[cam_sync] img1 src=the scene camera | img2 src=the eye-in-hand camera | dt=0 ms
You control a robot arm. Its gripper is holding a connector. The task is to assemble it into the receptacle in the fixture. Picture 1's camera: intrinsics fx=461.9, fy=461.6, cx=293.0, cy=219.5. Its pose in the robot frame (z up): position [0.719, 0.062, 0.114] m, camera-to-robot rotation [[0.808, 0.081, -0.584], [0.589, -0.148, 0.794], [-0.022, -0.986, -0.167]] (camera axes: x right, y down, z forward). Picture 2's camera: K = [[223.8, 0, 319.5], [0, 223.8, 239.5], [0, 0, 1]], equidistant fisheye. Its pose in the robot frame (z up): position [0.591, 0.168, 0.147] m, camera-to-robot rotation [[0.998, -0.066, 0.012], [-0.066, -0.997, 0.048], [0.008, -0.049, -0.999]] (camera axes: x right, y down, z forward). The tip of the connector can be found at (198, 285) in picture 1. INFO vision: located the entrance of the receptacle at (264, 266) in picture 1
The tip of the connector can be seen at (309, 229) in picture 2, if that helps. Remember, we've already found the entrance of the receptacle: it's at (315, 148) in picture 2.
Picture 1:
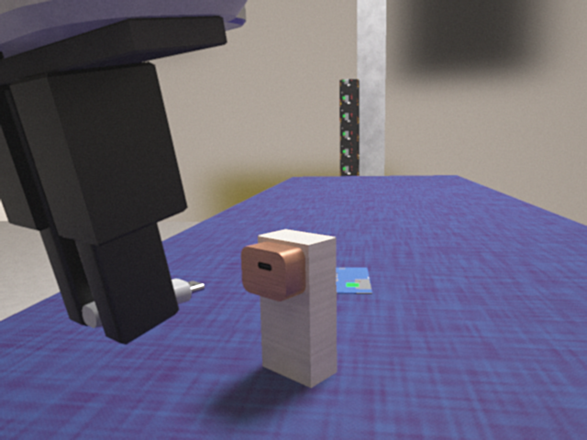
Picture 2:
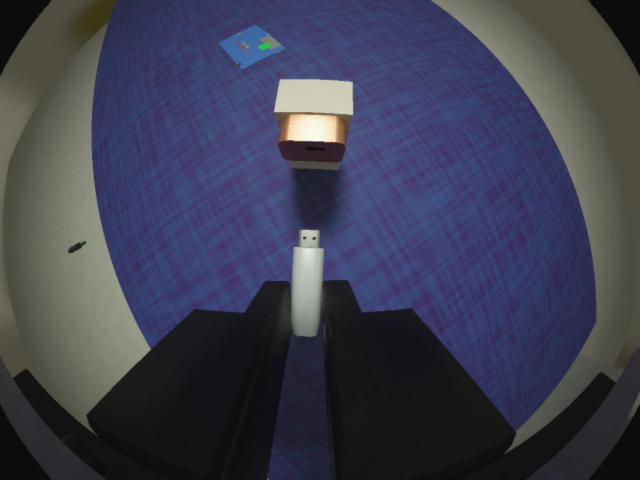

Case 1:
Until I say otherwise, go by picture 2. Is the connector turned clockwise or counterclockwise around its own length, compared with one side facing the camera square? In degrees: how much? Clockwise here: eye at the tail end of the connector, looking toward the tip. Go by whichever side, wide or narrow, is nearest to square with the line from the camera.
2° counterclockwise
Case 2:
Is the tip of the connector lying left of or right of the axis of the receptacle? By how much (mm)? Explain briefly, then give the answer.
Tip at (309, 229), receptacle at (315, 148)
Gap along the axis ≈ 34.6 mm
Pushed straight in, it lands at (314, 148)
Its miss has a component of 0.8 px left
Scale that way ≈ 2.37 px/mm
Offset = 0.8 / 2.37 = 0.3 mm
Answer: 0.3 mm left
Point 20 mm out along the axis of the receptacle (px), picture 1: (228, 276)
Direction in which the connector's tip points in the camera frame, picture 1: [0.68, -0.14, 0.72]
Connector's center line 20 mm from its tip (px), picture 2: (307, 280)
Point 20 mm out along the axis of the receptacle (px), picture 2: (312, 193)
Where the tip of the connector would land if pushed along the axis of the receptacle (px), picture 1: (264, 266)
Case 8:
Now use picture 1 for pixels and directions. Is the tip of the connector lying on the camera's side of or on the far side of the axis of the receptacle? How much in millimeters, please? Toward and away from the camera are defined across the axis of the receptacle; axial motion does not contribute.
0.3 mm to the far side
